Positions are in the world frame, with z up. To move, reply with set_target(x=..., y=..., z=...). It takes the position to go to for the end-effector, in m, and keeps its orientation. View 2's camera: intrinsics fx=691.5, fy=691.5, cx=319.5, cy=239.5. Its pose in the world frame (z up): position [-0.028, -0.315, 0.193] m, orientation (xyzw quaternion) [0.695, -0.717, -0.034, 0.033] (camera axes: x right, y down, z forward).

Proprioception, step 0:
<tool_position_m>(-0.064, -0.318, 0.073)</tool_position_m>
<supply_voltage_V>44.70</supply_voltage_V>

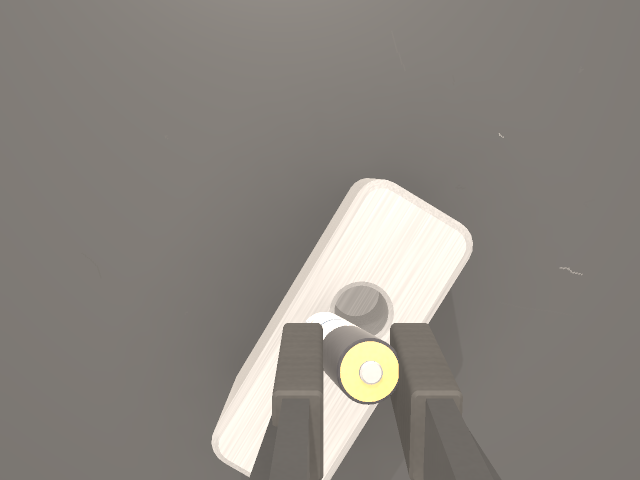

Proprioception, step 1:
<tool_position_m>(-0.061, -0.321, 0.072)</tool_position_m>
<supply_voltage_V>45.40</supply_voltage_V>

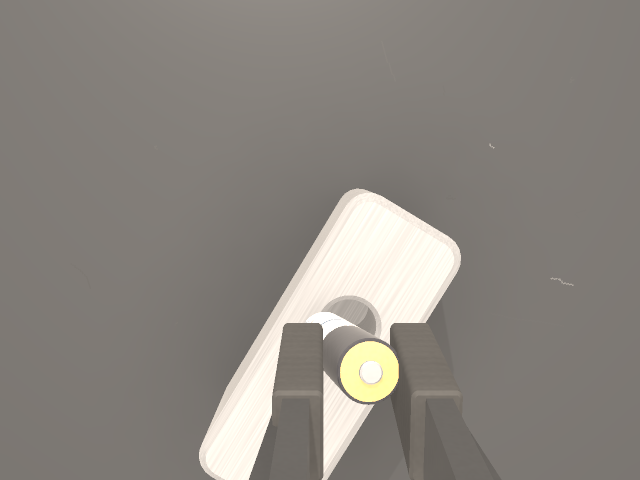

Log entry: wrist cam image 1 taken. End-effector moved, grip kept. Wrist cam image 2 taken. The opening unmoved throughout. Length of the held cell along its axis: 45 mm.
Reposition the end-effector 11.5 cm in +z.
set_target(x=-0.061, y=-0.321, z=0.187)
